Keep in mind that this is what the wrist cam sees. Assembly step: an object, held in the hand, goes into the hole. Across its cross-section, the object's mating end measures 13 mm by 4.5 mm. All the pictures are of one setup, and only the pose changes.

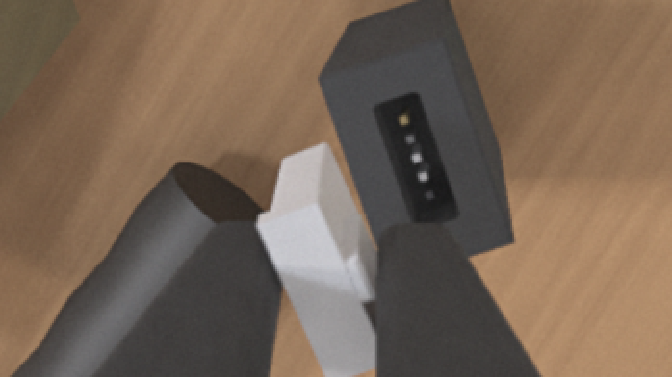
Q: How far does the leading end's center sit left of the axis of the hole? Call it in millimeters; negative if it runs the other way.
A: 7.3

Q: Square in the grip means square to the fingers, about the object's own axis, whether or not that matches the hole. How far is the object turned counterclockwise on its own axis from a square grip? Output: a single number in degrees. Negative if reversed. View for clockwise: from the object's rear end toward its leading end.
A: 22

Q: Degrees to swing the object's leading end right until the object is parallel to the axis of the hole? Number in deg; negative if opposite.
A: 3

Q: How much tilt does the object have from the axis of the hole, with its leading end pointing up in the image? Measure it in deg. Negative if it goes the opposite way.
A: 6

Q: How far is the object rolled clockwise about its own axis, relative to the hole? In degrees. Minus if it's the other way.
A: -3

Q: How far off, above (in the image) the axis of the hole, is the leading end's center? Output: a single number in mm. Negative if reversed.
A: -1.9

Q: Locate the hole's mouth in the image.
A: [416, 161]

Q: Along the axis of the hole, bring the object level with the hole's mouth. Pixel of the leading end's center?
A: [342, 179]

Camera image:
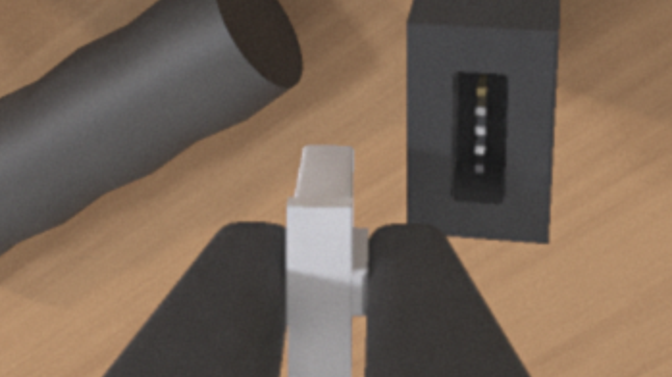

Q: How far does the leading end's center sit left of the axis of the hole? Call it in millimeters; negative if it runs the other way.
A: 11.7

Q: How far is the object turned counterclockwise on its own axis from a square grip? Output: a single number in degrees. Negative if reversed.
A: 0

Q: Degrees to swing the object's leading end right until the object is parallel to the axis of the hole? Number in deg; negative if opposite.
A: 5

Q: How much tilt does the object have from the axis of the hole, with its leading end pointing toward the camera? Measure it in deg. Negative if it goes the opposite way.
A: -12

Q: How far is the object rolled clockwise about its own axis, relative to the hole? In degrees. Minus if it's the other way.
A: 0

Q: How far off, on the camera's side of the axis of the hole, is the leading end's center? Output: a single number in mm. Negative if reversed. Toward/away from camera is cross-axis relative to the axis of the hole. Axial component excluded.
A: -9.0

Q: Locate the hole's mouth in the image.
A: [479, 139]

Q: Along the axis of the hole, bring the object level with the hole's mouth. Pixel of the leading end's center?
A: [335, 191]

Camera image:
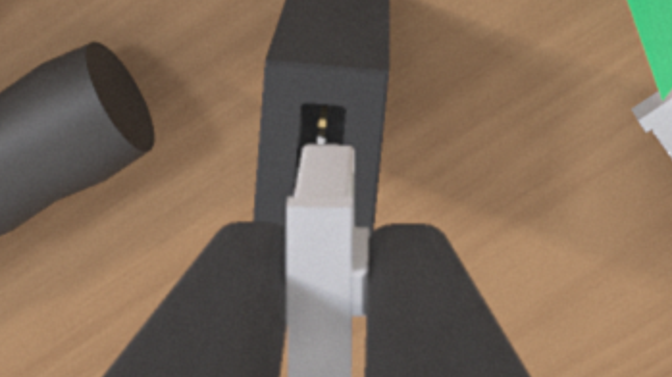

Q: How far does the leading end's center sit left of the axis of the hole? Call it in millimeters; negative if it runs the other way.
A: -1.6

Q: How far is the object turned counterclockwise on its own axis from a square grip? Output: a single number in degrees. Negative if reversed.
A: 0

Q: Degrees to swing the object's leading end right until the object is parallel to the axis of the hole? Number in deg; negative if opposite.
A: 0

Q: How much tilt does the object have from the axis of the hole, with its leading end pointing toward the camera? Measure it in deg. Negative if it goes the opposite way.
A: 0

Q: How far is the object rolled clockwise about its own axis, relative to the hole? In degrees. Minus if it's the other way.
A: -5

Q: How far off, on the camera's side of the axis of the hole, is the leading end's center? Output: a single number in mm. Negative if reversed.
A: 3.9

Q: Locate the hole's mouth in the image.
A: [318, 163]

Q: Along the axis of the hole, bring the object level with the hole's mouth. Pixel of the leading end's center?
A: [338, 131]
